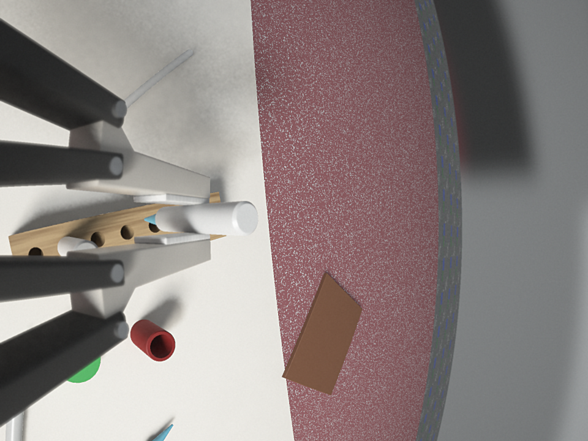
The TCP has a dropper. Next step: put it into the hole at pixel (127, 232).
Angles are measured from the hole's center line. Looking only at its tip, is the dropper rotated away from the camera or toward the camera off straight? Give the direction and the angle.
Toward the camera, 2°
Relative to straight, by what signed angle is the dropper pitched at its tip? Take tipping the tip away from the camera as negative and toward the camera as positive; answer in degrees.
+2°
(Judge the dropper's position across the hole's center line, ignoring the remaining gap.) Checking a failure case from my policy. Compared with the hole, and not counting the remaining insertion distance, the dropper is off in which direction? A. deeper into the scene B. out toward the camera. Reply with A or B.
A
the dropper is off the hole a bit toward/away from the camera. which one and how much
away, 4.3 mm
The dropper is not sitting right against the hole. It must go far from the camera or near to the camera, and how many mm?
Near to the camera, by 4.3 mm.
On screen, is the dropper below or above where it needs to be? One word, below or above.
above
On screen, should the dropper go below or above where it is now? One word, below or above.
below
